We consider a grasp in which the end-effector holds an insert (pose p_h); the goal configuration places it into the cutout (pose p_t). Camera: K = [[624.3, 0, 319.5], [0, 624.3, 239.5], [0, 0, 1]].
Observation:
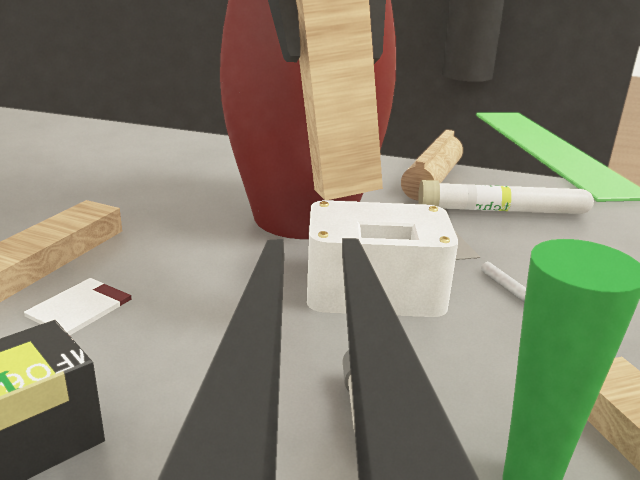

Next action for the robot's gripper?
Swing the insert's back end 9° right and 2° toward the camera, pivoting on its tip. Twist it 17° clockwise, as seen from its back end. Move the insert 15.7 mm right and 25.1 mm away from the camera. Then guide it straight in.
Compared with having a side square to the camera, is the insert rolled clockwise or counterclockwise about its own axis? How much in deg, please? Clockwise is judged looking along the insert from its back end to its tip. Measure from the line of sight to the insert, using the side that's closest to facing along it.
17° counterclockwise
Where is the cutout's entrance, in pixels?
[387, 230]
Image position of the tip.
[348, 189]
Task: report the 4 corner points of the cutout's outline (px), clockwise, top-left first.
[360, 222], [412, 224], [416, 238], [361, 236]
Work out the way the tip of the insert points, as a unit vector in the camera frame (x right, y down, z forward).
[0.11, 0.91, 0.39]
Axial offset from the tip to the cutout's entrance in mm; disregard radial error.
26.1 mm
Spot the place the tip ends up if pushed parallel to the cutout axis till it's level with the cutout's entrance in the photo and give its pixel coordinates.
[343, 256]
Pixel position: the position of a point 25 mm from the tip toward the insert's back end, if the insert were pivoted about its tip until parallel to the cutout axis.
[352, 118]
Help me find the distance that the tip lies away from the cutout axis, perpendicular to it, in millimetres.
29.6
